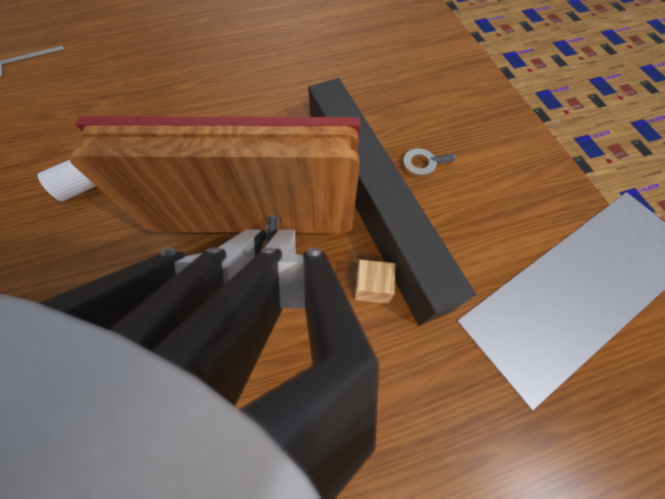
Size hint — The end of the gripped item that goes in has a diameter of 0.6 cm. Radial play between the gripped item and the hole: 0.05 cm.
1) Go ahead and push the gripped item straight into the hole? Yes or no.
No. Swing the gripped item's tail end 3 degrees closer to the camera, pivoting on its tip. Move the gripped item 0.9 mm right and 6.1 mm farther from the camera. Then push it straight in.

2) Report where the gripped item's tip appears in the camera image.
(273, 217)

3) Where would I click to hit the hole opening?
(274, 220)

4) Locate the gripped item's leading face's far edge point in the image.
(272, 220)

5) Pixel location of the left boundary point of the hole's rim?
(267, 219)

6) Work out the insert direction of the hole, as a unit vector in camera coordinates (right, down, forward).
[0.01, -0.91, 0.42]

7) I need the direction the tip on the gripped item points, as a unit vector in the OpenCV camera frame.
[0.02, -0.93, 0.37]

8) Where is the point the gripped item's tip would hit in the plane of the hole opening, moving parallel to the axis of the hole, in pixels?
(273, 214)
